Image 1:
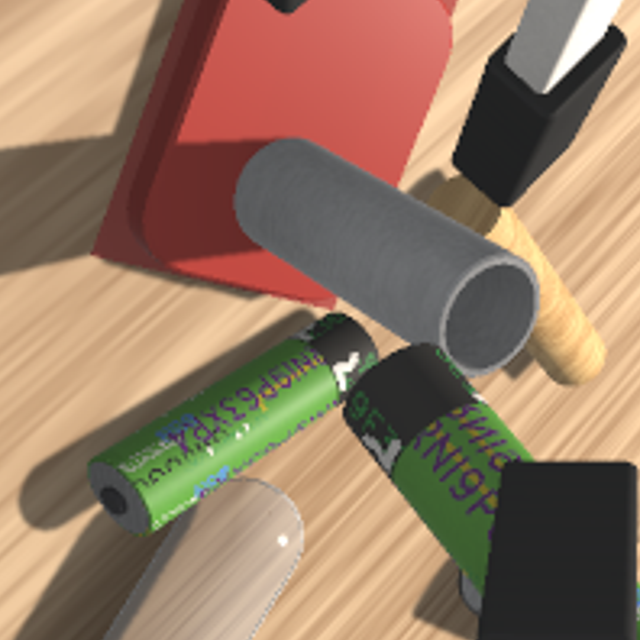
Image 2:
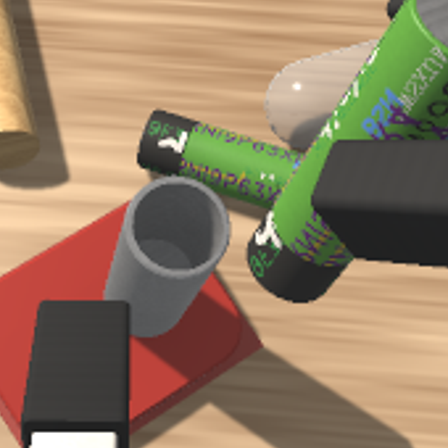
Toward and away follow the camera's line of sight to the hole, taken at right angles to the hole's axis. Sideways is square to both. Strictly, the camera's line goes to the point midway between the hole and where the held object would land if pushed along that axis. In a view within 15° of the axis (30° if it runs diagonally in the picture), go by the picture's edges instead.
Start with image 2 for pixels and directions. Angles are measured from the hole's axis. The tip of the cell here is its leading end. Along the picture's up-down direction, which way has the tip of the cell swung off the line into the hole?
Downward
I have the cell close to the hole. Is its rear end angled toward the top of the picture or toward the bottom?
Top
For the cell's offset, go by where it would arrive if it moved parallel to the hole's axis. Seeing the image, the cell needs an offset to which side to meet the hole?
The left
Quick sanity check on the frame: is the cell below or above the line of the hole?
Below
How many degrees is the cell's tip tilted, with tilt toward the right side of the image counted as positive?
-10°
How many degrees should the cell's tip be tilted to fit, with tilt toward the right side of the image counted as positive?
10°
